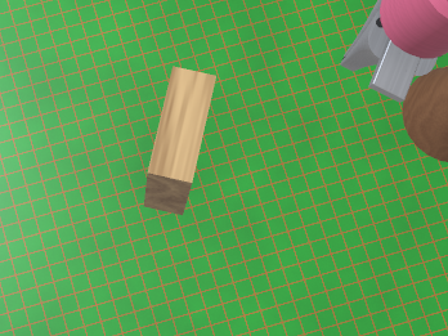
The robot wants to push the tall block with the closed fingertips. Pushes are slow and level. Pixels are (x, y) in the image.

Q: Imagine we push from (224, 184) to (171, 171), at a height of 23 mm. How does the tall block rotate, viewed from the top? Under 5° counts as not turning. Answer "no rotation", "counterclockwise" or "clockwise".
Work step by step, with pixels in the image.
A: In the image, it goes mostly left.
The center of mass is at (178, 144). Projected to the push's height, it's at (176, 153).
The push's line passes below the center of mass.
Pushing left, below the center of mass, turns it clockwise.
Answer: clockwise
